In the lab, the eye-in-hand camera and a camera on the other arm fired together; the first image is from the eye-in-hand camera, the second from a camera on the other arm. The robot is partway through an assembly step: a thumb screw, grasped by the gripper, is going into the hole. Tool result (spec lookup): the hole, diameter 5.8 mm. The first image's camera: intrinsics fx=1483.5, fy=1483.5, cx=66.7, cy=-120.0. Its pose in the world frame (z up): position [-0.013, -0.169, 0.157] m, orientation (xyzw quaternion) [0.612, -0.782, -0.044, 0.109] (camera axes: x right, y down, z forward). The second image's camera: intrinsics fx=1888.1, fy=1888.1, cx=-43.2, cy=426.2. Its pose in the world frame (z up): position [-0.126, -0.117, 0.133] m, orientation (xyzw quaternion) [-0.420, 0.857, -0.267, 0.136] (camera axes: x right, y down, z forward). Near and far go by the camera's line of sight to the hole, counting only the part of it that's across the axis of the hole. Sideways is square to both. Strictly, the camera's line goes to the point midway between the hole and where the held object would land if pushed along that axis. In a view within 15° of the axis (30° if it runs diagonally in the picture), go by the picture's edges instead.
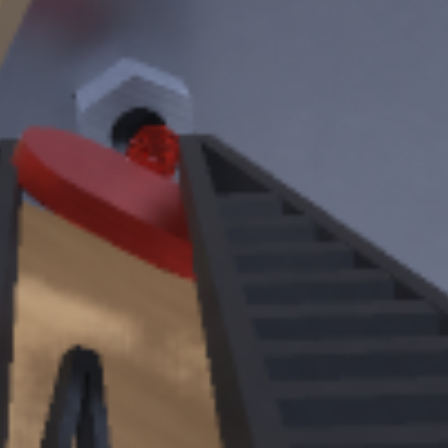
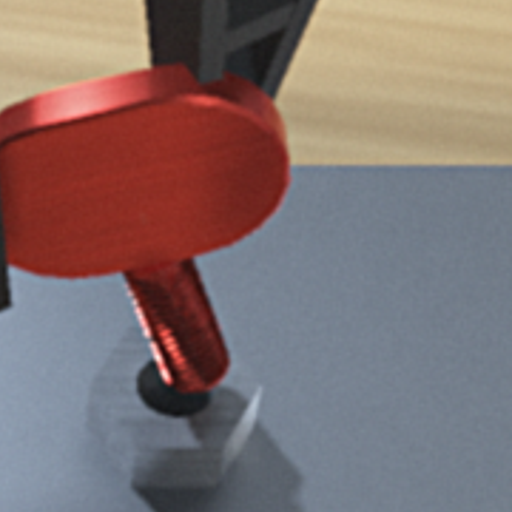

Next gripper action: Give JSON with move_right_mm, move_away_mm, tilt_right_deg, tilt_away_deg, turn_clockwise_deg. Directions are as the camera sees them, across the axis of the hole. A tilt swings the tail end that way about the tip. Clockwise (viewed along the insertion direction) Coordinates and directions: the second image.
{"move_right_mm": -1.4, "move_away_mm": -0.3, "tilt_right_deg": 19, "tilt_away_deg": 2, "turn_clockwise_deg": 0}
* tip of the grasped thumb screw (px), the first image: [156, 149]
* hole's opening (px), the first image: [139, 135]
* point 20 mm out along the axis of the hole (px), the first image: [177, 221]
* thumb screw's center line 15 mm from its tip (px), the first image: [137, 187]
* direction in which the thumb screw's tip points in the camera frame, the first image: [0.17, -0.04, 0.98]
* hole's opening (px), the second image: [175, 385]
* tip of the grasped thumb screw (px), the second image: [198, 367]
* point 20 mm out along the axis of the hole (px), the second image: [202, 203]
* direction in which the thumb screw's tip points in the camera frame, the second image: [0.33, 0.56, 0.76]
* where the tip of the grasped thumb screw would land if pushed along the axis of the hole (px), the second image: [195, 385]
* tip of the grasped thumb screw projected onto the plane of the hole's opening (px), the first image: [152, 140]
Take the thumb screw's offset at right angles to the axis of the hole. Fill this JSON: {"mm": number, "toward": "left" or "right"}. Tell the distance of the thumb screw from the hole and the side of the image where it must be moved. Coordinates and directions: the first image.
{"mm": 1, "toward": "left"}
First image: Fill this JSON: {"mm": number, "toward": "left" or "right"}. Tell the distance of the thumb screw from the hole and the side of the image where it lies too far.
{"mm": 1, "toward": "right"}
